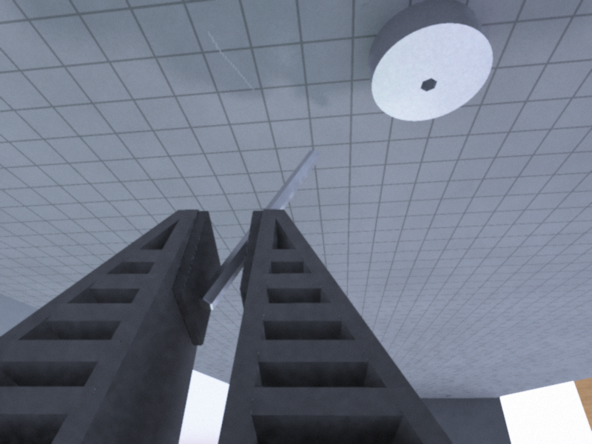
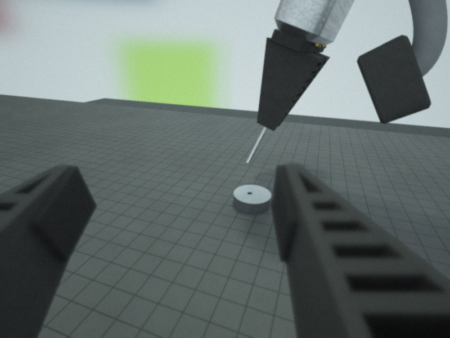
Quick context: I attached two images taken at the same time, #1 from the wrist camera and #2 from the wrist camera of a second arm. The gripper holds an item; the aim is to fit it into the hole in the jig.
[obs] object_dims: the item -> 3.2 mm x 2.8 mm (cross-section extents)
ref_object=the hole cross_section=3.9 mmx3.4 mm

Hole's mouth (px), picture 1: [428, 84]
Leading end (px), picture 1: [314, 154]
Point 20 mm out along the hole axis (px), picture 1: [446, 150]
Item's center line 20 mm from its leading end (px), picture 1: [280, 200]
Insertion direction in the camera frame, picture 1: [0.00, -0.86, 0.51]
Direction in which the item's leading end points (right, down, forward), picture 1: [0.39, -0.60, 0.70]
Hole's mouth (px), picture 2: [249, 193]
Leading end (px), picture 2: [247, 163]
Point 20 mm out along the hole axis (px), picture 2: [251, 167]
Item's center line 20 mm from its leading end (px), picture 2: [259, 140]
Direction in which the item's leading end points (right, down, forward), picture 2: [-0.44, 0.88, 0.17]
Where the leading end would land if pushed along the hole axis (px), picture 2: [246, 174]
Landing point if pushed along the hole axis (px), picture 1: [314, 124]
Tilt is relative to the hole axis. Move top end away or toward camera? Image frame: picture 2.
toward
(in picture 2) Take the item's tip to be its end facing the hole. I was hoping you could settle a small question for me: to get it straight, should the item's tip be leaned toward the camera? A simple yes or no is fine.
No
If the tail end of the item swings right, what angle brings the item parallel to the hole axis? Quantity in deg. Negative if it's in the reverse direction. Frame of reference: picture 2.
-24.0
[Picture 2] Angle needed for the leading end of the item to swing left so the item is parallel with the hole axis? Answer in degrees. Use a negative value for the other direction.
-24.0
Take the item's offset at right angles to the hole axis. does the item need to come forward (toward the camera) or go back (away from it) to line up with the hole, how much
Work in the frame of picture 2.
forward, 29.0 mm
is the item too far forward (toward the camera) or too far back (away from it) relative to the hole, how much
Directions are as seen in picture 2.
too far back, 29.0 mm
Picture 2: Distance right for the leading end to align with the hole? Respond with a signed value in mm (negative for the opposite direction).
2.9
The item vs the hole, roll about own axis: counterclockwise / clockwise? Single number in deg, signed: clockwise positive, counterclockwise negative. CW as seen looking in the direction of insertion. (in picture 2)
0.0
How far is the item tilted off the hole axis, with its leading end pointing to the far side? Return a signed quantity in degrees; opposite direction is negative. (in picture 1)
23.7
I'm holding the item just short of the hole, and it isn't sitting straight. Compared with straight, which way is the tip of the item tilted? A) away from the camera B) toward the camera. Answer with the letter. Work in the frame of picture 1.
A
